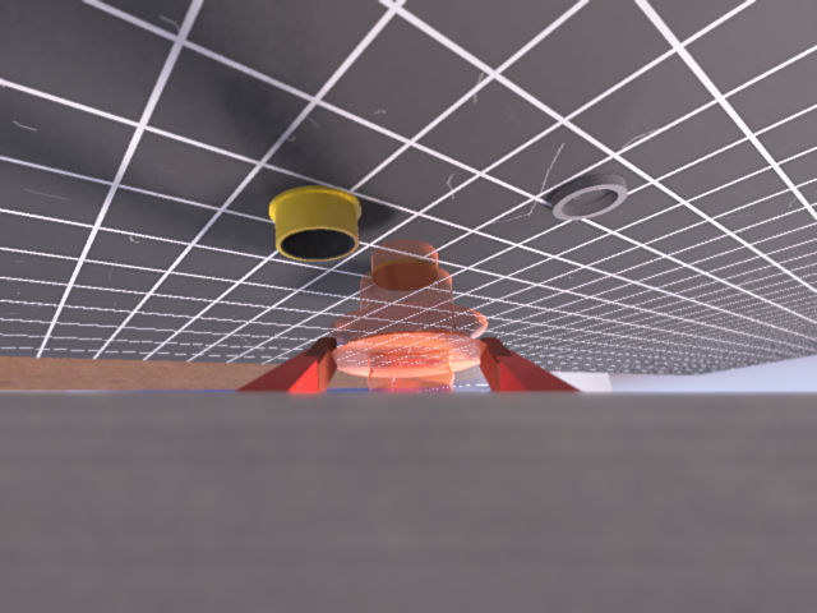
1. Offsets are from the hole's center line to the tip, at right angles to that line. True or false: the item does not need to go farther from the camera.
True

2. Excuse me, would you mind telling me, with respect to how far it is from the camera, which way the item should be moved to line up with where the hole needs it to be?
Nearer the camera

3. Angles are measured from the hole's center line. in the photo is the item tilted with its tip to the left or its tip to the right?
right

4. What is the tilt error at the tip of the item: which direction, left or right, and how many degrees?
Right, 4°

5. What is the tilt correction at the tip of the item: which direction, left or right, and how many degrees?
Left, 4°

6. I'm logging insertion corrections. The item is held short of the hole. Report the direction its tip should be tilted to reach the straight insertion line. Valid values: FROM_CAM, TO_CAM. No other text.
TO_CAM

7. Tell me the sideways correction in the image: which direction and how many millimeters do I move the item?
Left, 32.3 mm
